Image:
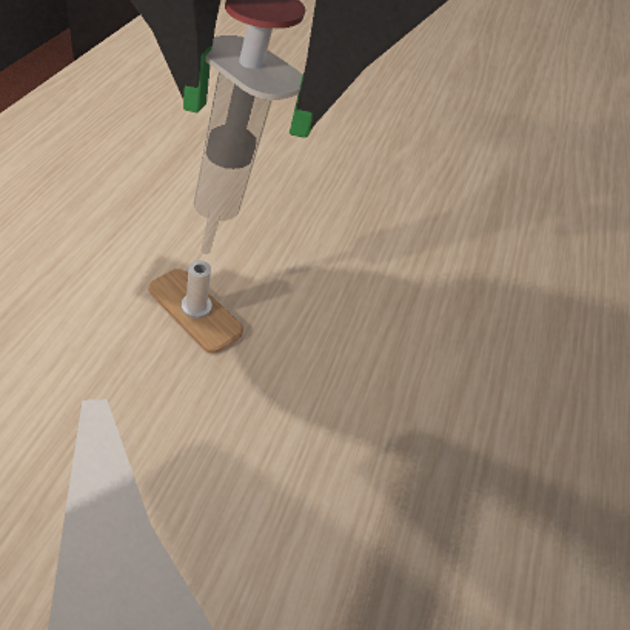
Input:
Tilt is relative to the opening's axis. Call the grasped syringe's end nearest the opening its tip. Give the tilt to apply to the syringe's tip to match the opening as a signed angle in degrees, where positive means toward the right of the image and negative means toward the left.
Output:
+5°

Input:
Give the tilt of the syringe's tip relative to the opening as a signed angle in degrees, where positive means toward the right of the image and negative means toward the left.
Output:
-5°

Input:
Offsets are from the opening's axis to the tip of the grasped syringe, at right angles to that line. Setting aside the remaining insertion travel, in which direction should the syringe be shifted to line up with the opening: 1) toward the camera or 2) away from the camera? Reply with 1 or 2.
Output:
1

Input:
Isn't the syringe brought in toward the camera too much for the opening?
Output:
No

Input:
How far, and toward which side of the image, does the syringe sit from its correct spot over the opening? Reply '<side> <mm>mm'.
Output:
right 1.6mm

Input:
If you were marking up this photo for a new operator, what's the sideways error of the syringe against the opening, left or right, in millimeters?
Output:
Right, 1.6 mm
